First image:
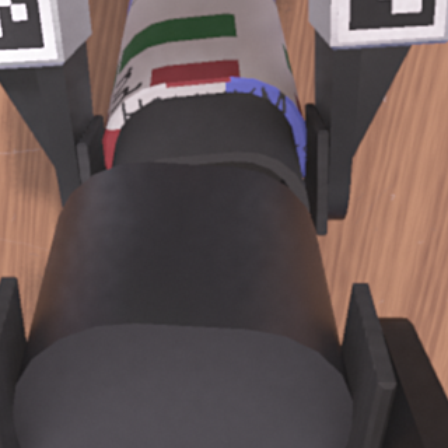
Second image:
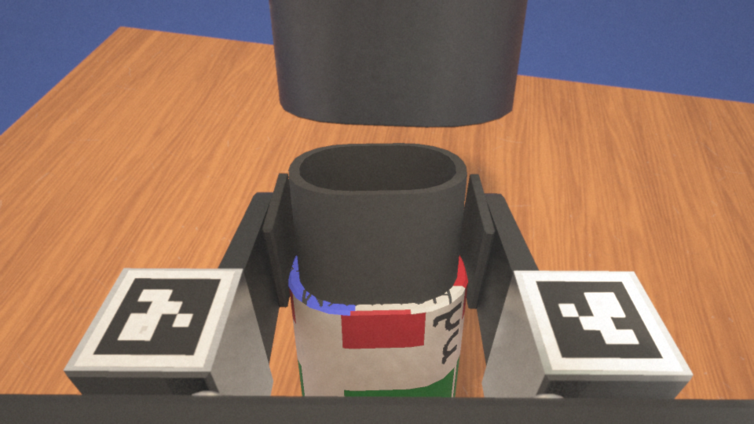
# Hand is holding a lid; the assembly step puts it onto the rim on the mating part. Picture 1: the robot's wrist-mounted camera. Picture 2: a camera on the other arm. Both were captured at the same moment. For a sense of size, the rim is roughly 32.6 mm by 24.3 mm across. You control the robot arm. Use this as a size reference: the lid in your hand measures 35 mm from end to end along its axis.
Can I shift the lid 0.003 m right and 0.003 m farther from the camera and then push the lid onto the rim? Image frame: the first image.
Not yet. Twist the lid 10 degrees counterclockwise, as seen from its rear end. Then make that move, and slide it straight on.
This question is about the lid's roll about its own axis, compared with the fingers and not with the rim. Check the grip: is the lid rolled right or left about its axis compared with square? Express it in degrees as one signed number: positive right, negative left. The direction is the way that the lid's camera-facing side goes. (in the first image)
3
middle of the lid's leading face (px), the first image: (185, 255)
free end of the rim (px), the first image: (206, 224)
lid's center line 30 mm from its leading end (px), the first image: (183, 397)
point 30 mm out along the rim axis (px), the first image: (209, 345)
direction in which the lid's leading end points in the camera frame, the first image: [0.00, -0.64, 0.77]
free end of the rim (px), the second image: (377, 165)
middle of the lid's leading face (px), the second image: (395, 99)
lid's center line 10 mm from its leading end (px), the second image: (396, 35)
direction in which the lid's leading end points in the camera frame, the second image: [0.00, 0.88, 0.47]
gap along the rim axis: 0.013 m
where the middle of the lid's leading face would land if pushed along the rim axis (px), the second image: (394, 172)
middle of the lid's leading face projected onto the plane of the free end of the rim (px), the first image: (186, 209)
